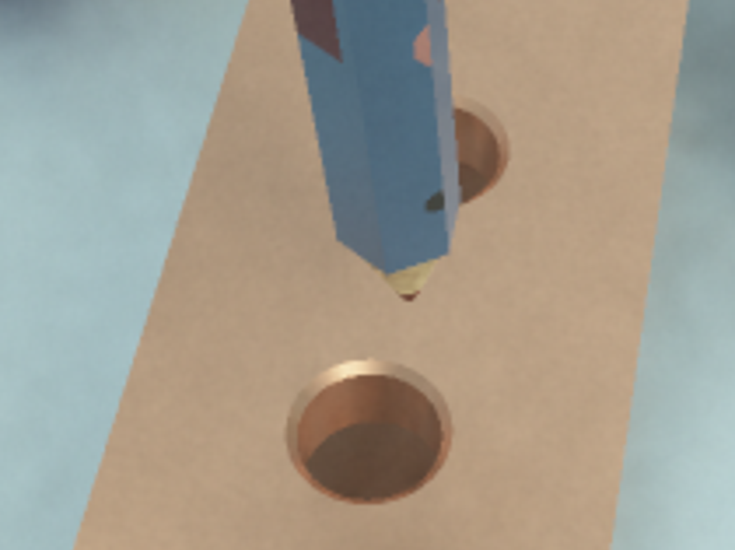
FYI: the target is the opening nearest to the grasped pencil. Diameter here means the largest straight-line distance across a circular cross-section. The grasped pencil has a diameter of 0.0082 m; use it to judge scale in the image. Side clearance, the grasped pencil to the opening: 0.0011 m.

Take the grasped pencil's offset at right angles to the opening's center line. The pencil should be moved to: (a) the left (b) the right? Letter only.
a
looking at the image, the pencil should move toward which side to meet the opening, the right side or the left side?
the left side
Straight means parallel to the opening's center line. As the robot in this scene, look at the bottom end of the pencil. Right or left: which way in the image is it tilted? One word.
right
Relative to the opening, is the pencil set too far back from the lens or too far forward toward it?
Too far back from the lens, 4 mm.
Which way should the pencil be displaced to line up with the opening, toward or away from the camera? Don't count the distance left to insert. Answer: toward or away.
toward
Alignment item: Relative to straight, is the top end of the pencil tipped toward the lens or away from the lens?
The top end is tipped 5° toward the lens.
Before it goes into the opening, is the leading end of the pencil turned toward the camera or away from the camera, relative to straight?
away
